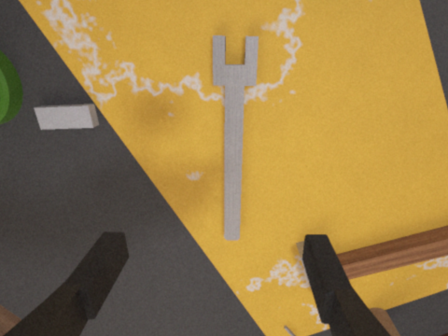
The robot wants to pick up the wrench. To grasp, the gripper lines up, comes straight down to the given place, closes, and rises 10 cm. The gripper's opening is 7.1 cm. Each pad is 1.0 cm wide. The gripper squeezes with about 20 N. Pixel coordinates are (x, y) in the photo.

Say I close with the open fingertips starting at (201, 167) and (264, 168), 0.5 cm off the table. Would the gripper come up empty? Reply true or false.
false
